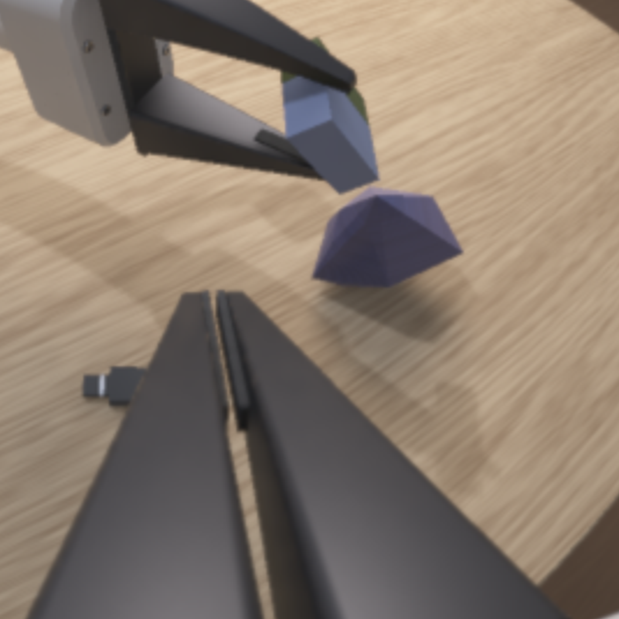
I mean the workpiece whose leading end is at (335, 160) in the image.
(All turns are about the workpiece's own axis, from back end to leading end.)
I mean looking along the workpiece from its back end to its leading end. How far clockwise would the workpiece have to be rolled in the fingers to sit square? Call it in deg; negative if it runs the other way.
-30
